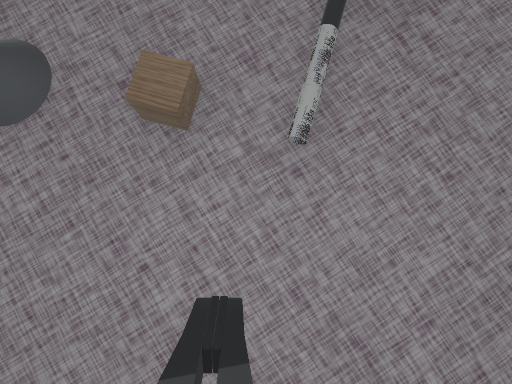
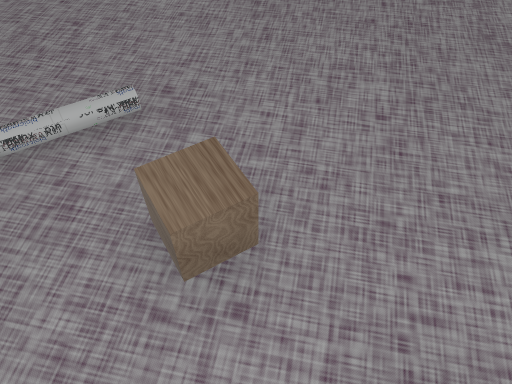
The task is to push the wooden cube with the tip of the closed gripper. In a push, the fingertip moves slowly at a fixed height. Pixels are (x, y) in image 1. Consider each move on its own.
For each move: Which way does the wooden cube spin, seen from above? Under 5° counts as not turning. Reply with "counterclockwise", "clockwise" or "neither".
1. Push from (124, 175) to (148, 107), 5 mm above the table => clockwise
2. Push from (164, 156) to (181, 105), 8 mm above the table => counterclockwise
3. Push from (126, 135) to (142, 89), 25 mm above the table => clockwise
